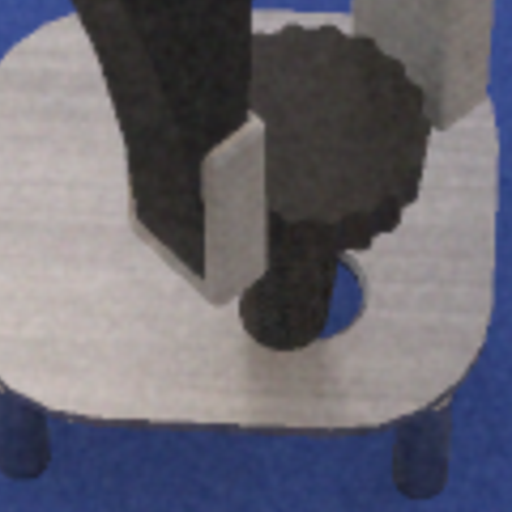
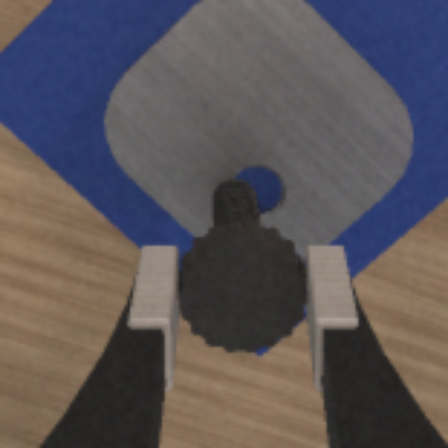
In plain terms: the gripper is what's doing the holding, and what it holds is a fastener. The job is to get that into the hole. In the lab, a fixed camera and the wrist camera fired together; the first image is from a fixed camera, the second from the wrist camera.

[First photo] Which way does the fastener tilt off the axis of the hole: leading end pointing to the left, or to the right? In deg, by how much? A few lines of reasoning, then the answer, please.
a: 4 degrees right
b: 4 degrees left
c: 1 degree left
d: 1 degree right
Leading end at [283, 313]
30 mm back along its center line: [310, 132]
If it were straight, that would be at [283, 127]
The difference has a component of 26.6 px to the right
At about 12.39 px/mm, that's 26.6 / 12.39 = 2.1 mm
Its tail end leans asin(2.1 / 30) = 4° that way, so its leading end points to the left
So: b
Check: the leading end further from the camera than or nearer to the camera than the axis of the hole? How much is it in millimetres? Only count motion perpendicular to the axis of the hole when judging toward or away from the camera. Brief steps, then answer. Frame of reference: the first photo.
The first photo: leading end at [283, 313], hole at [310, 291]
The second photo: leading end at [234, 198], hole at [256, 192]
Let g be the gap along the axis, d the offset away from the first photo's camera, and s the offset to the right in the first photo
s ≈ -2.4 mm
In the first photo it looks -2.0 mm out along the axis: 0.51 g + 0.86 d + 0.01 s = -2.0
In the second photo it looks 0.8 mm out along the axis: 0.4 g - 0.65 d + 0.65 s = 0.8
Solving: g = 1.1 mm, d = -3.0 mm
So: 3.0 mm nearer
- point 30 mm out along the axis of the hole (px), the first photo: [312, 103]
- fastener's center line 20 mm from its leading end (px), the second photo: [239, 257]
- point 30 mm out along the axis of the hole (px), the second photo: [259, 274]
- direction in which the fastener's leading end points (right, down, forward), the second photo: [-0.01, -0.35, 0.94]
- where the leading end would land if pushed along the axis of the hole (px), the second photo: [234, 195]
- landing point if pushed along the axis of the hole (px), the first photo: [283, 320]
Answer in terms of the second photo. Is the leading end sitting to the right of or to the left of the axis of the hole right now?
left
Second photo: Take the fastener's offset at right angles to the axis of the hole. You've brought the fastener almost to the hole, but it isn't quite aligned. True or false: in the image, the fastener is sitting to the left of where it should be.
True
